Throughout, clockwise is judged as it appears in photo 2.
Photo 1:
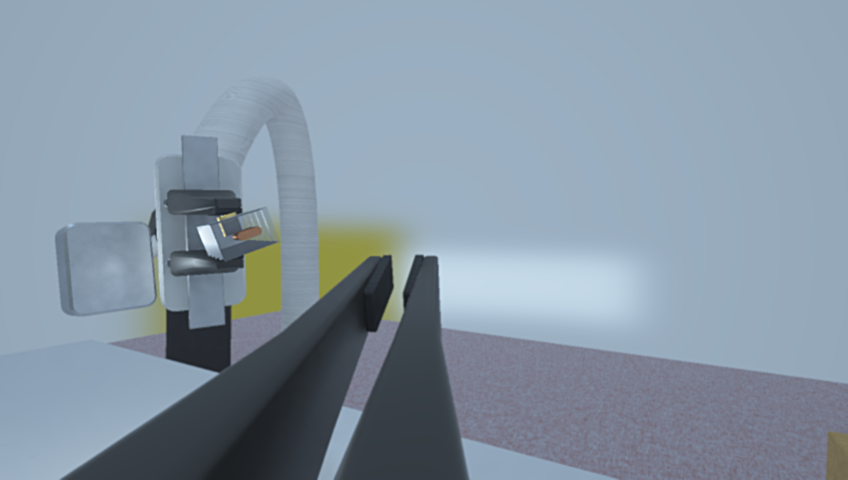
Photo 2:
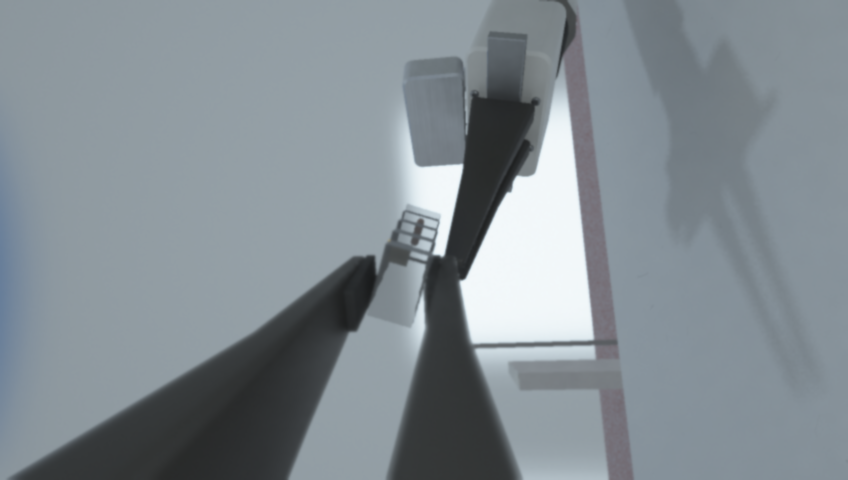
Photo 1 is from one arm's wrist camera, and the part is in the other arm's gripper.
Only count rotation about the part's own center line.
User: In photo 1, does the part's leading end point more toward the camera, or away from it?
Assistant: Toward
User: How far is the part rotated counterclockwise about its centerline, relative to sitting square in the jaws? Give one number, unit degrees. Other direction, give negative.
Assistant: -18
